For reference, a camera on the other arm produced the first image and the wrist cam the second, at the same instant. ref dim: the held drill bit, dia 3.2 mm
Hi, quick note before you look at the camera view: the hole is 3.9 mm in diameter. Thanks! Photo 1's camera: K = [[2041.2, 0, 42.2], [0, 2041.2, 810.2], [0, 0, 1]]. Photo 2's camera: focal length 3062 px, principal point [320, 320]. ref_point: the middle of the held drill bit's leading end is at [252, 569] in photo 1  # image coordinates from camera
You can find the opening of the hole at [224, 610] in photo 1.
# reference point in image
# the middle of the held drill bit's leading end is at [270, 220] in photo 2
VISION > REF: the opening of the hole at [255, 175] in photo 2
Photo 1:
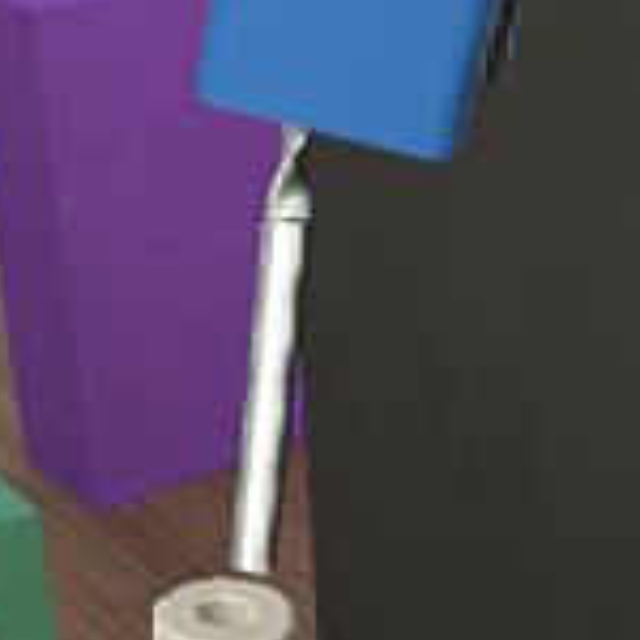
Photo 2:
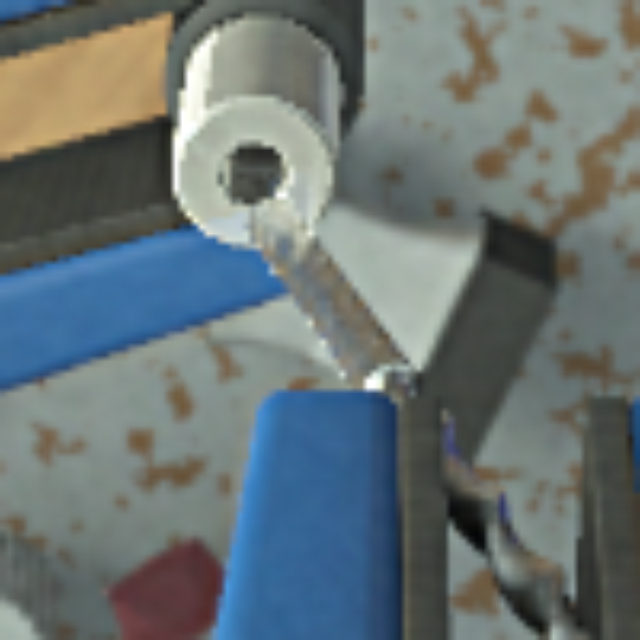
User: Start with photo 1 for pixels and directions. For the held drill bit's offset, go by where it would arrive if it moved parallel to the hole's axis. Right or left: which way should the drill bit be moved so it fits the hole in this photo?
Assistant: left

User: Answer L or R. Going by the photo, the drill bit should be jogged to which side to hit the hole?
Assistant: L

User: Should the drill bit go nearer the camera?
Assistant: Yes

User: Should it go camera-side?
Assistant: Yes.

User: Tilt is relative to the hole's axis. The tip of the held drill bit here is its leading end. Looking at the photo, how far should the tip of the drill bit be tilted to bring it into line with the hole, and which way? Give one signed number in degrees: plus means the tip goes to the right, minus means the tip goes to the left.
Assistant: 4°

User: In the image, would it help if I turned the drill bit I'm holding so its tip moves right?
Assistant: Yes

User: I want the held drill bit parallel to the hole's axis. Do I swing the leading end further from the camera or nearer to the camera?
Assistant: Further

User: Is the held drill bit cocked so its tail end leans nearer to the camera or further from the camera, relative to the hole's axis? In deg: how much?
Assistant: 18° further

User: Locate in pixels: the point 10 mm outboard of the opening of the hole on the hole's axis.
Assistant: [228, 481]

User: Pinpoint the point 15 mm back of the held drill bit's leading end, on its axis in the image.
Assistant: [274, 351]

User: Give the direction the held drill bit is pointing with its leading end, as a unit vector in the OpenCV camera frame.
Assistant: [-0.07, 0.95, 0.31]

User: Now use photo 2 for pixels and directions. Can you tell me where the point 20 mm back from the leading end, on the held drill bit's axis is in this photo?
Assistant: [373, 363]

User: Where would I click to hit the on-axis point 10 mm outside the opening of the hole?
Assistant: [248, 244]

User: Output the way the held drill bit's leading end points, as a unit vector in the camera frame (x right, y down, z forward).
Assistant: [-0.29, -0.41, 0.86]

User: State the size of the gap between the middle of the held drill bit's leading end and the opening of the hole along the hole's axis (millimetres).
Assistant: 3

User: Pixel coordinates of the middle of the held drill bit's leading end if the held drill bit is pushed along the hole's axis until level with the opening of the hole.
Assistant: [272, 200]

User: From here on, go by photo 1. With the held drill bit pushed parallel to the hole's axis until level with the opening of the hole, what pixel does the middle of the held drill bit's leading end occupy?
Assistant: [250, 607]

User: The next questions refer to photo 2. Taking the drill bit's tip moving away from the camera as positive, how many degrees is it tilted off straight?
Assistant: 2°

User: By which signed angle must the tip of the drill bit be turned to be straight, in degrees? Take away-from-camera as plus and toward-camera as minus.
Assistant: -2°

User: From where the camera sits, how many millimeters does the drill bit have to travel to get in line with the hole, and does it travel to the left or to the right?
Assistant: 1 mm, to the left
